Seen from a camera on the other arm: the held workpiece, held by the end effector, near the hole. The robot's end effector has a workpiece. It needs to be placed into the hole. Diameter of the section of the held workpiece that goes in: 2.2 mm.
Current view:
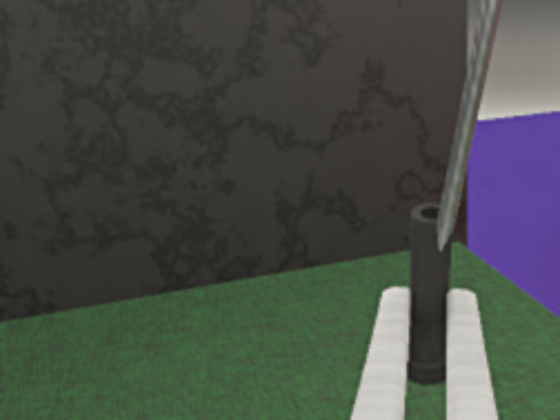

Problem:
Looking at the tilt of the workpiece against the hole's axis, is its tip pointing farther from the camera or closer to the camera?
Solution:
farther
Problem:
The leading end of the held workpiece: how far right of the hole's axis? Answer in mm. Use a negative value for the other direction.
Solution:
1.4
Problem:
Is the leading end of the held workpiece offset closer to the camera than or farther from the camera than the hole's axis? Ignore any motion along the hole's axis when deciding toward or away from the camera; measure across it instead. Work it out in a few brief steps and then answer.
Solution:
Tip at [440, 249], hole at [432, 212]
Gap along the axis ≈ 2.9 mm
Pushed straight in, it lands at [439, 268]
Its miss has a component of 55.2 px closer to the camera
Scale that way ≈ 3.43 px/mm
Offset = 55.2 / 3.43 = 16.1 mm
So: closer
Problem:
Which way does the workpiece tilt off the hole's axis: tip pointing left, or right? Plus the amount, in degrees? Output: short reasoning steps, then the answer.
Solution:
Tip at [440, 249]
30 mm back along its center line: [488, 17]
If it were straight, that would be at [450, 6]
The difference has a component of 37.5 px right
At about 9.37 px/mm, that's 37.5 / 9.37 = 4.0 mm
Its back end leans asin(4.0 / 30) = 8° that way, so its tip points left
So: left, 8°
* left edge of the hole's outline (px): [419, 212]
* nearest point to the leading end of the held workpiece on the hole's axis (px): [432, 195]
